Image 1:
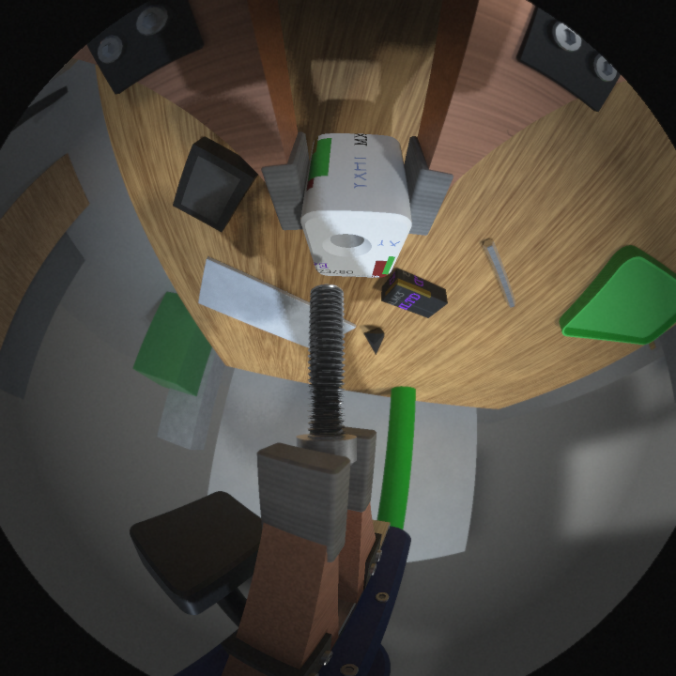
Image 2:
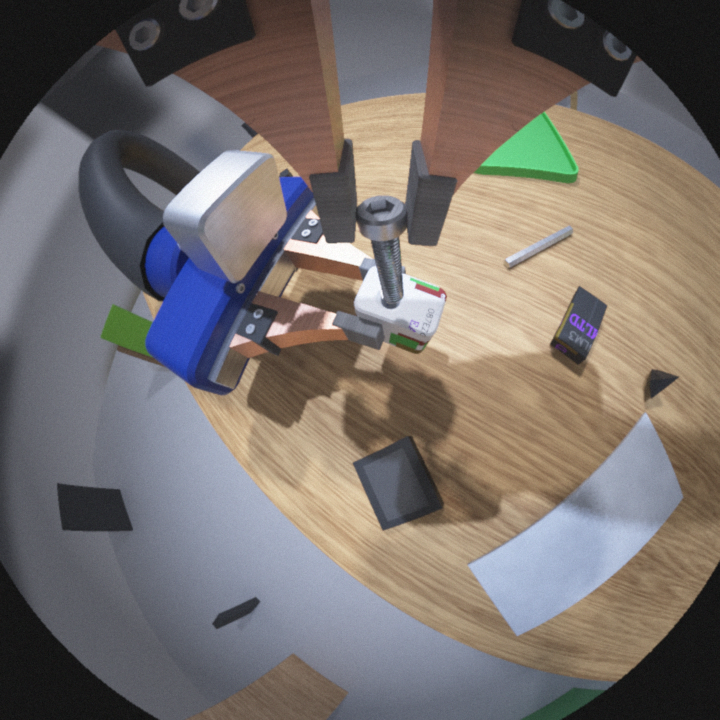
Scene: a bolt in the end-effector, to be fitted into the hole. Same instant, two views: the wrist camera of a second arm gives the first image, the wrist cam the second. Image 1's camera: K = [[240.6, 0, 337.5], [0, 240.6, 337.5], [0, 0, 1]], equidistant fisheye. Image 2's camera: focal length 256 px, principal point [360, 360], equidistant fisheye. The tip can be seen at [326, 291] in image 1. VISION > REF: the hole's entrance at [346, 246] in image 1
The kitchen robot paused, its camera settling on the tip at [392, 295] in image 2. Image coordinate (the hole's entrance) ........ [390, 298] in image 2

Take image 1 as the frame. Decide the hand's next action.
Swing the bolt's tail end 2° to the left and 10° away from the viewer, pivoting on its tip. Shift the bolt 4.2 mm to the right and 1.8 mm toward the viewer. Then slide it straight in.
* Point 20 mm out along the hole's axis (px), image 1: [344, 328]
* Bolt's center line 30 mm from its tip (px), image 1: [326, 426]
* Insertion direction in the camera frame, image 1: [0.04, -0.99, 0.11]
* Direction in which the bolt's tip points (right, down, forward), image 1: [-0.01, -0.96, 0.28]
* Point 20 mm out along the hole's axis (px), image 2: [394, 270]
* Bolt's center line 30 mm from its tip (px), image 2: [383, 231]
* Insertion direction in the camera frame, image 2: [0.05, 0.24, 0.97]
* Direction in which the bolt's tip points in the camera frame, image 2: [0.18, 0.34, 0.92]
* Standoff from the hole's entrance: 11.2 mm
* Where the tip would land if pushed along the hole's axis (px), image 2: [390, 308]
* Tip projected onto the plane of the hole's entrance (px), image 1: [329, 249]
